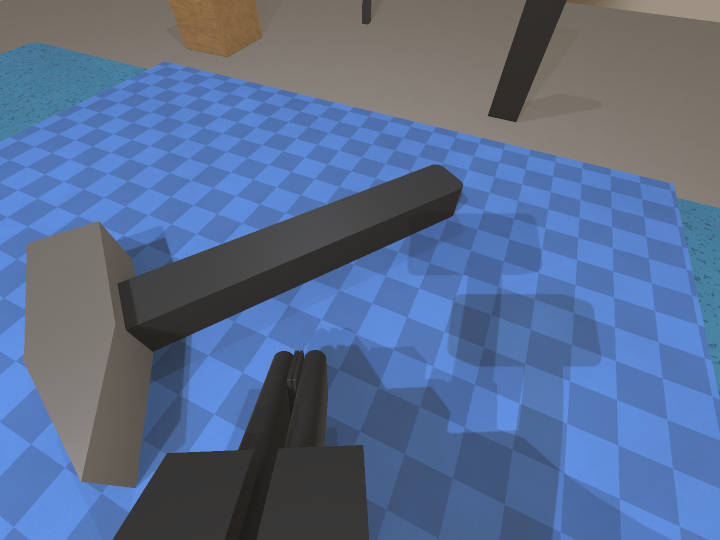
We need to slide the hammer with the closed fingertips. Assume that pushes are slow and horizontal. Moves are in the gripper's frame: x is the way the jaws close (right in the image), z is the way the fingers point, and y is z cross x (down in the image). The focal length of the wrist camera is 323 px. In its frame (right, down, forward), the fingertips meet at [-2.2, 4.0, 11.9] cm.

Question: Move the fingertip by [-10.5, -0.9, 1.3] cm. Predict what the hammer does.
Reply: It slides, and turns clockwise by about 45° (seen from above).
